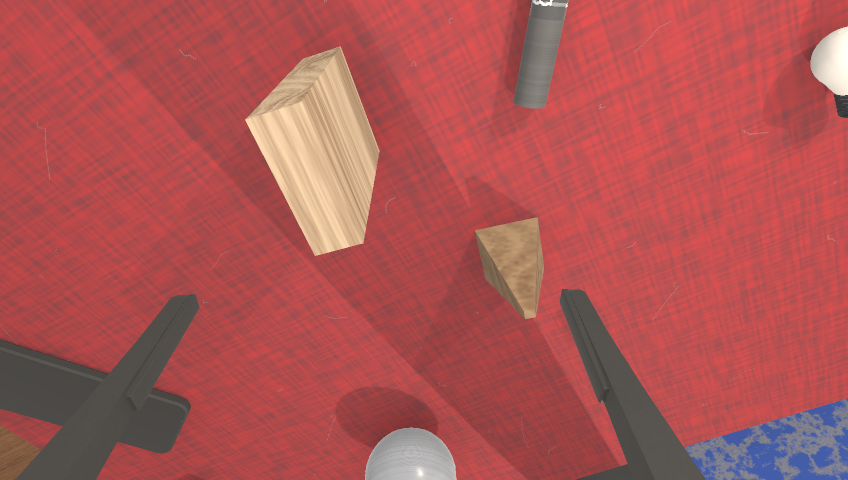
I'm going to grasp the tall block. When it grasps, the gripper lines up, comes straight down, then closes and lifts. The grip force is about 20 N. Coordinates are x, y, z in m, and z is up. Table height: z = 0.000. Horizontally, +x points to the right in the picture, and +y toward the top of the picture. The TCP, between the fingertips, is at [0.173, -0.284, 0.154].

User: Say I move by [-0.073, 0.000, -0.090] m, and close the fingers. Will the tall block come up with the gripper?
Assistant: No.
